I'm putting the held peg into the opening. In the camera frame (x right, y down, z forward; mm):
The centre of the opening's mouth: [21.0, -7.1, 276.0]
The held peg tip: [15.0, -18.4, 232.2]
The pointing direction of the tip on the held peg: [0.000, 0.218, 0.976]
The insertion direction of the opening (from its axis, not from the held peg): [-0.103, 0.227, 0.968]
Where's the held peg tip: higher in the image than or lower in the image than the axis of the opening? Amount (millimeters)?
higher, 1.0 mm
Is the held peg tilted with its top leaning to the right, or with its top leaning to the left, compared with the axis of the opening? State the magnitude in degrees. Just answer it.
left, 5.9 deg
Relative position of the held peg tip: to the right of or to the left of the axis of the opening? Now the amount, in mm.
left, 10.6 mm
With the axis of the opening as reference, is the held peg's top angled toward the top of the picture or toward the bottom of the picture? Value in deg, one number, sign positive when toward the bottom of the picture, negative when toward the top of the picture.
+0.6
